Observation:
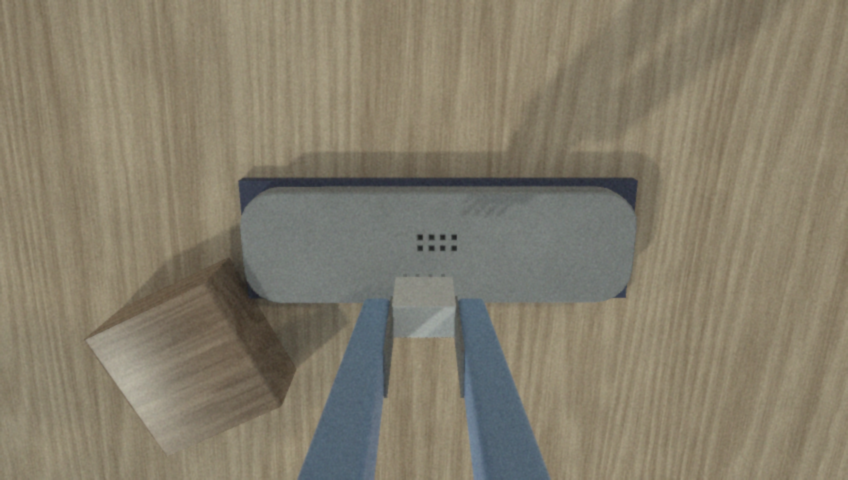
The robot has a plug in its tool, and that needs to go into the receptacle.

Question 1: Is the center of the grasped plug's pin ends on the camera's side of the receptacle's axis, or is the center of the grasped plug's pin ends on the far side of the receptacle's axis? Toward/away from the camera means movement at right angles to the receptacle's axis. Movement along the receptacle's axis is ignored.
Far side
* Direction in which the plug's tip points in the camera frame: [0.00, -0.28, 0.96]
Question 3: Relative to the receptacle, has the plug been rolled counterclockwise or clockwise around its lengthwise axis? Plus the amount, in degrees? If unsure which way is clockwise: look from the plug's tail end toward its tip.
0 degrees
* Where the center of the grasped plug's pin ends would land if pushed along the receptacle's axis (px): [423, 257]
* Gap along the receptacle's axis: 21.0 mm
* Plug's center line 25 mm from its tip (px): [424, 318]
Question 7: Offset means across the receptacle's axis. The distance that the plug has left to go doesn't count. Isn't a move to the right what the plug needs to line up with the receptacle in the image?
Yes
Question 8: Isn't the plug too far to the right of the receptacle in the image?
No
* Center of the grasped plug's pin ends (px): [424, 281]
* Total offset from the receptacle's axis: 6.4 mm
